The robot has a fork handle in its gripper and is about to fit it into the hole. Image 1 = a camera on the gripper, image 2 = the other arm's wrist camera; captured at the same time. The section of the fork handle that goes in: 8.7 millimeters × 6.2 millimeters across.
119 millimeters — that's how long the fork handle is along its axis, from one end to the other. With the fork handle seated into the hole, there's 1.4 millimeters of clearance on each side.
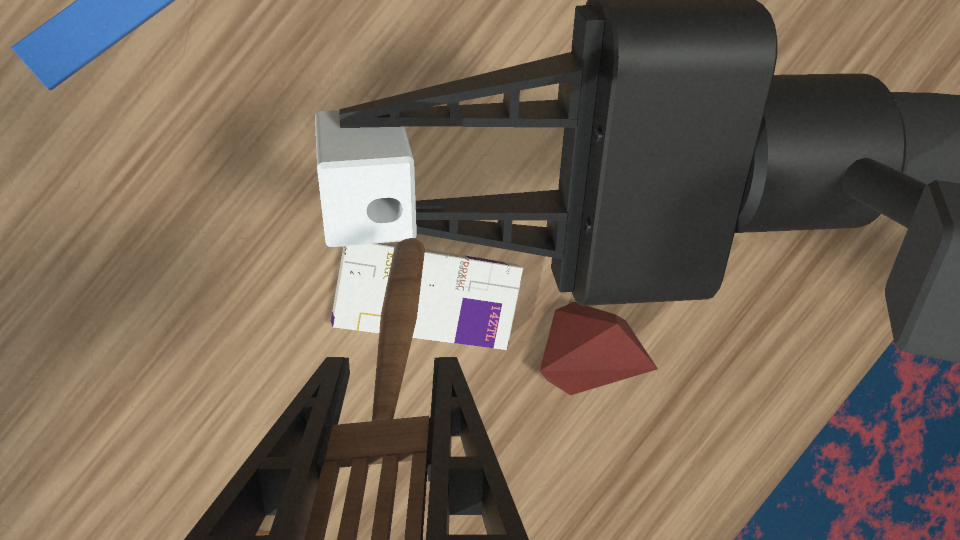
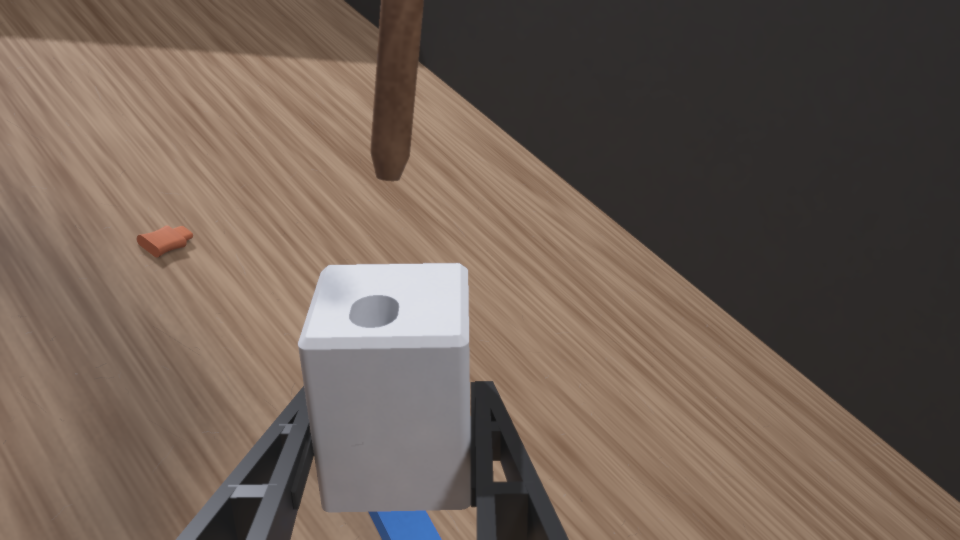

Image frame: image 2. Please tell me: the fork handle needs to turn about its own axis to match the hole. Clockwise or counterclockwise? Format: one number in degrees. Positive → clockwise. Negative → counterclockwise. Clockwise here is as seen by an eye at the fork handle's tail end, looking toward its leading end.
6
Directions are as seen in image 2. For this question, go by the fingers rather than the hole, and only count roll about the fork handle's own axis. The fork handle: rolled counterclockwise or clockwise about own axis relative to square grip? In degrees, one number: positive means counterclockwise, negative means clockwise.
7
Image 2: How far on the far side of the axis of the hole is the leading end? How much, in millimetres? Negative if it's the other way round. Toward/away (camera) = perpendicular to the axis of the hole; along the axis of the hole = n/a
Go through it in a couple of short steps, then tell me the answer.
Image 2: leading end at (387, 177), hole at (374, 310)
Image 1: leading end at (410, 244), hole at (384, 210)
Let g be the gap along the axis, d the offset away from image 2's camera, and s the offset to the right in image 2
s ≈ 4.1 mm
In image 2 it looks 21.3 mm out along the axis: 0.85 g + 0.53 d - 0.01 s = 21.3
In image 1 it looks 5.4 mm across the axis (right is positive): -1.0 d - 0.02 s = 5.4
Solving: g = 28.5 mm, d = -5.5 mm
Answer: -5.5
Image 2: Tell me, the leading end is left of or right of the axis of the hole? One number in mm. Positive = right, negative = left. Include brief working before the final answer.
Leading end at (387, 177), hole at (374, 310)
Gap along the axis ≈ 28.5 mm
Pushed straight in, it lands at (398, 325)
Its miss has a component of 22.4 px right
Scale that way ≈ 5.52 px/mm
Offset = 22.4 / 5.52 = 4.1 mm
Answer: 4.1
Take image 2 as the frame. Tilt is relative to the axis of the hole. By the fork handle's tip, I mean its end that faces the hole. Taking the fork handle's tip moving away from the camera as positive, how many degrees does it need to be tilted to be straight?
9°
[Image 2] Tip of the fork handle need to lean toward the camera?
No
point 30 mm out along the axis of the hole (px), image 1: (394, 262)
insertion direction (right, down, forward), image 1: [-0.19, -0.55, 0.81]
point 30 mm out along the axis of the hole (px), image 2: (361, 158)
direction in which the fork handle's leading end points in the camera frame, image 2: [-0.12, 0.94, 0.32]
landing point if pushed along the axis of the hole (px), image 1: (399, 196)
